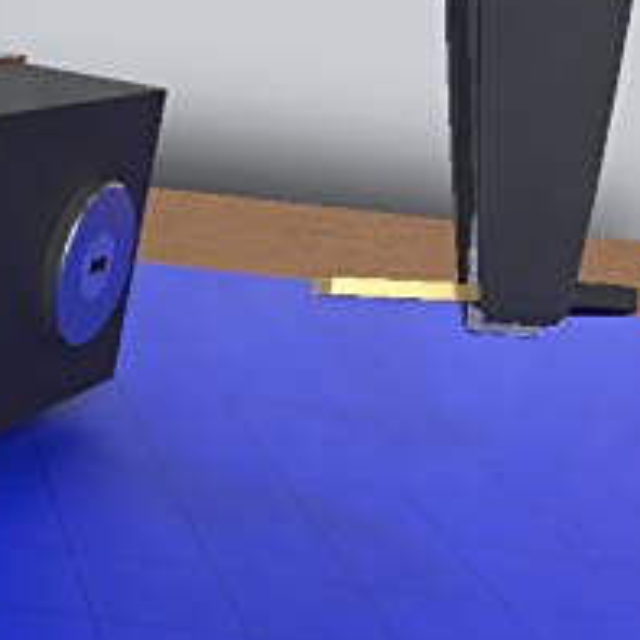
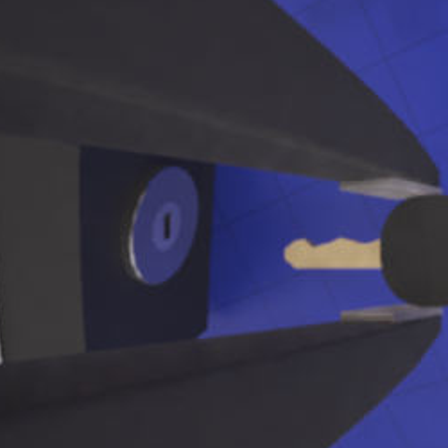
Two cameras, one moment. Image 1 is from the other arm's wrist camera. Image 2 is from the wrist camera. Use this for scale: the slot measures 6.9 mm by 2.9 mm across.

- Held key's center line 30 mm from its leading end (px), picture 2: [406, 251]
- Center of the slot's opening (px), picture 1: [97, 265]
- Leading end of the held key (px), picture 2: [288, 253]
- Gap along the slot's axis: 37 mm
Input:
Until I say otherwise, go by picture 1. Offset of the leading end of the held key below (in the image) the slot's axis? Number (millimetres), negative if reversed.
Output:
-6
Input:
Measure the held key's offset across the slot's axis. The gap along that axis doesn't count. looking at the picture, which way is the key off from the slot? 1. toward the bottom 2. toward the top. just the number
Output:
2
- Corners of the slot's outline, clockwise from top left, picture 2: [164, 215], [170, 212], [170, 237], [163, 240]
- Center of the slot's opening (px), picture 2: [167, 226]
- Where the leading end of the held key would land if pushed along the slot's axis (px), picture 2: [156, 220]
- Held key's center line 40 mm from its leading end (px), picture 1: [580, 300]
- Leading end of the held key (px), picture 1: [313, 286]
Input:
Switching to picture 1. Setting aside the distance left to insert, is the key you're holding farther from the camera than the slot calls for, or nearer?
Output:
Farther
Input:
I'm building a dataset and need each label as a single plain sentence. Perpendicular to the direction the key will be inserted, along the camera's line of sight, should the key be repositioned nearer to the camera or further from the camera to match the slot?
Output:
It should be repositioned nearer to the camera.
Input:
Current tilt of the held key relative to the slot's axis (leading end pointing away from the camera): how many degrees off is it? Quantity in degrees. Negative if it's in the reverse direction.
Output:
-15
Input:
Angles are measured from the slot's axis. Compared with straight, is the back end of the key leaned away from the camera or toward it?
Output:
Away from the camera
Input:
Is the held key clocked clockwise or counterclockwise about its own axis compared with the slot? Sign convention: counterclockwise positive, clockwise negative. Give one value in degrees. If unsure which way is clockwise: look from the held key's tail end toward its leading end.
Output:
-17
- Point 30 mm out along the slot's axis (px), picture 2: [269, 252]
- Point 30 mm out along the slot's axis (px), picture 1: [258, 306]
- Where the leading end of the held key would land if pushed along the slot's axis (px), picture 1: [109, 236]
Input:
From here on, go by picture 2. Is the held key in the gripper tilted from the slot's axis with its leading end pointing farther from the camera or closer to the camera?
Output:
Farther
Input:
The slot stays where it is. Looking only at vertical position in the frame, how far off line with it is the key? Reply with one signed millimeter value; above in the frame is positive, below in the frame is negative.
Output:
+1 mm
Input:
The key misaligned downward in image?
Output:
No
